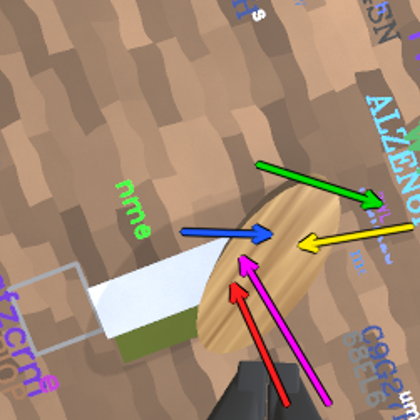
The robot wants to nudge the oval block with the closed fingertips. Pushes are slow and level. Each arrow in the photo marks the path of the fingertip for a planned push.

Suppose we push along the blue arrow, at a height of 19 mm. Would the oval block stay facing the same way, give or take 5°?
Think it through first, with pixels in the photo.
The push goes from (183, 231) to (268, 234).
In the photo, it goes mostly right.
The center of mass is at (268, 258).
The push's line passes above the center of mass.
Pushing right, above the center of mass, turns it clockwise.
Answer: No.
